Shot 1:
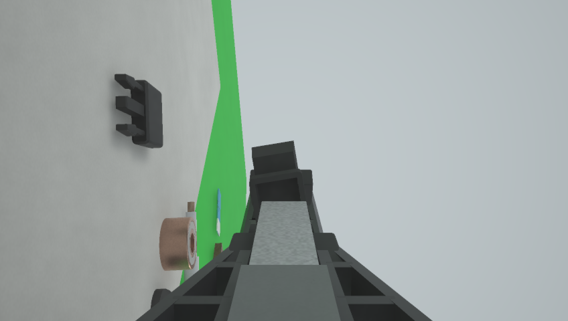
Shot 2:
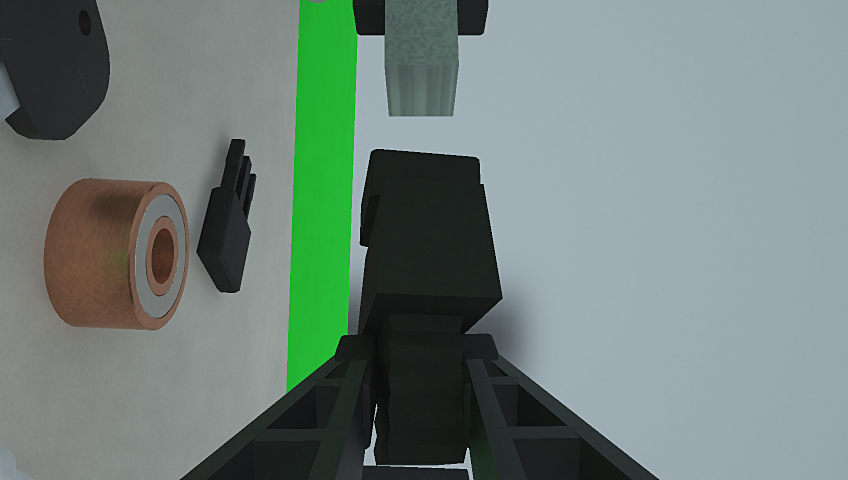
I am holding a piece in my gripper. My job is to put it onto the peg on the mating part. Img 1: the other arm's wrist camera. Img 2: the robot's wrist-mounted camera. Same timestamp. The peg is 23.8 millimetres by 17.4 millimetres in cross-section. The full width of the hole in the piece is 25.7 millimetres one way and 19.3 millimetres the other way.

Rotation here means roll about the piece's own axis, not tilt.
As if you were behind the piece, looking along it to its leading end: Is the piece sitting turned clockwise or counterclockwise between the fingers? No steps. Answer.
Clockwise
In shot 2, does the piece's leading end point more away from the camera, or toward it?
Away
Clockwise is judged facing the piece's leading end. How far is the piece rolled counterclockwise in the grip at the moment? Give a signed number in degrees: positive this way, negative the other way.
9
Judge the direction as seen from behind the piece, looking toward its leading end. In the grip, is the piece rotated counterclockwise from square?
No
